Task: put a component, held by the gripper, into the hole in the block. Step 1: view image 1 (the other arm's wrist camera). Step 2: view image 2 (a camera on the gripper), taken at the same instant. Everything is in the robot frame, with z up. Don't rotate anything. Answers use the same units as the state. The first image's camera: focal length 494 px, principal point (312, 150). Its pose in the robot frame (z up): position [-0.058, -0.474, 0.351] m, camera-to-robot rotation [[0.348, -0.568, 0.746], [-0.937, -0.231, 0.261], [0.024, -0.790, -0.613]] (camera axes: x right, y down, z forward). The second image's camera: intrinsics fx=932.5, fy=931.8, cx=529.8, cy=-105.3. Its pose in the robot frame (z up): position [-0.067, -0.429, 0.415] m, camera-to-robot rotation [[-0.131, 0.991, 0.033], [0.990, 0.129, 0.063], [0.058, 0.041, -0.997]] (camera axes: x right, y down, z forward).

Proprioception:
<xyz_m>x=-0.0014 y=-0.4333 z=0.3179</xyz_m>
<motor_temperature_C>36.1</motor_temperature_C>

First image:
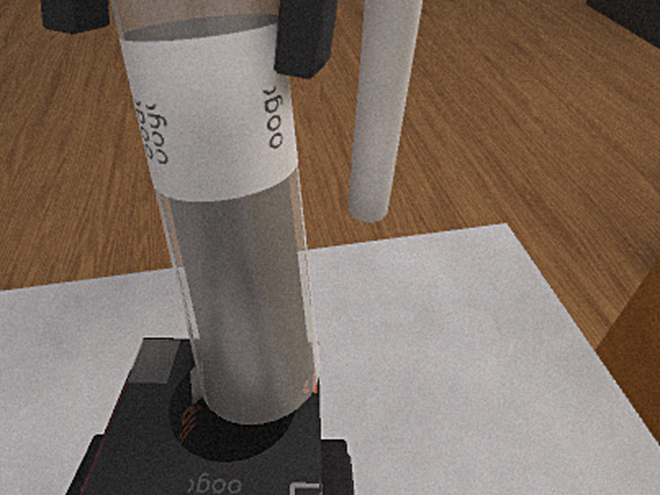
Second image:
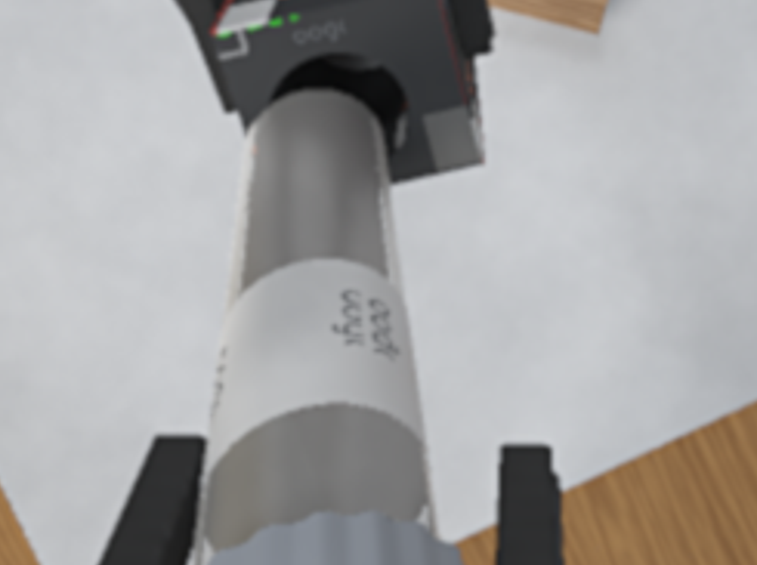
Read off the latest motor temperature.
36.1 C
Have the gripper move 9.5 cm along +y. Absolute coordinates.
x=-0.0014 y=-0.3383 z=0.3179
